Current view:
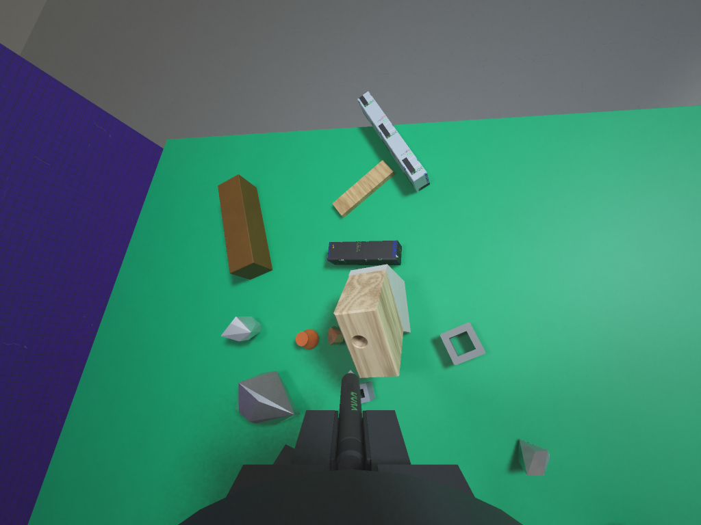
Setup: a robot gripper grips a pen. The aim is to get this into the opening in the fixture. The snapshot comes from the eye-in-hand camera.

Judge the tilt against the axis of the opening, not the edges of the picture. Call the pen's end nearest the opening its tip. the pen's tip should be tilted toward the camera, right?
yes

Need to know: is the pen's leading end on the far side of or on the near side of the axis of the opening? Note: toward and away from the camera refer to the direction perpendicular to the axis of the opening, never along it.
near side

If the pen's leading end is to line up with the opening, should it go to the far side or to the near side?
far side

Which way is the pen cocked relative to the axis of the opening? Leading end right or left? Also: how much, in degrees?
left, 5°
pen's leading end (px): (350, 371)
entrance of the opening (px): (359, 341)
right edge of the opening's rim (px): (366, 344)
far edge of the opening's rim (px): (358, 347)
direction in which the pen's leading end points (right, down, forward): [0.00, 0.00, 1.00]
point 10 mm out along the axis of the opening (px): (356, 352)
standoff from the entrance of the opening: 29.3 mm
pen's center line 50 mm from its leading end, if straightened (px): (327, 455)
